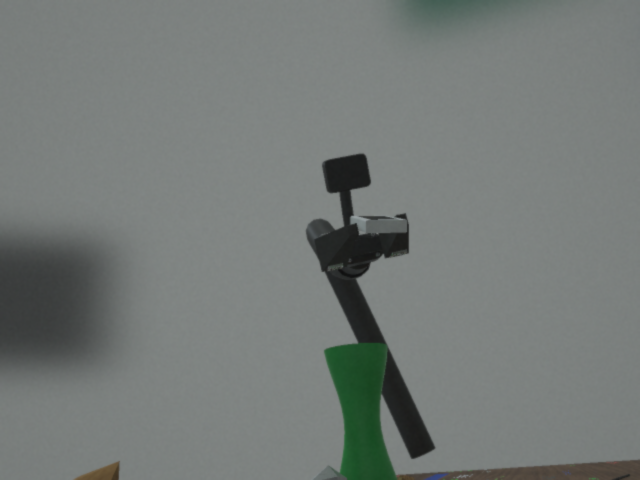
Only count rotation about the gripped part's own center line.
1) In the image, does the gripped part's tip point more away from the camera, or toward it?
Toward
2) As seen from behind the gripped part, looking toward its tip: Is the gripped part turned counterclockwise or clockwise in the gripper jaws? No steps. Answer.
Counterclockwise
